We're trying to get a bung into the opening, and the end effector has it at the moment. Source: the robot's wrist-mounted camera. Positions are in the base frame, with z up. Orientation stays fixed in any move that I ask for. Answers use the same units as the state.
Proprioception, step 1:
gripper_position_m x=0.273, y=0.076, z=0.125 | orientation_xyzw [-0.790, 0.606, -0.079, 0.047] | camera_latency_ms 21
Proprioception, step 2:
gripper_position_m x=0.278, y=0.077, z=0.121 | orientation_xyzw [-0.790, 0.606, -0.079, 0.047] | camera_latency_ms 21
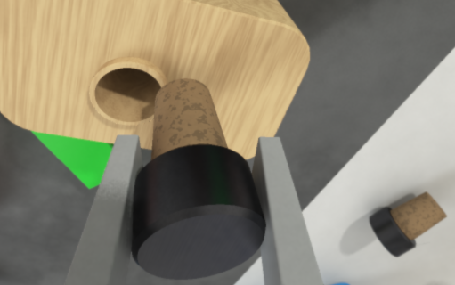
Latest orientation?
[-0.790, 0.606, -0.079, 0.047]
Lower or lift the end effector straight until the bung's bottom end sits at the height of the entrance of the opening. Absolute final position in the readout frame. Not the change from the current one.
x=0.278, y=0.077, z=0.118
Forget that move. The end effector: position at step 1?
x=0.273, y=0.076, z=0.125
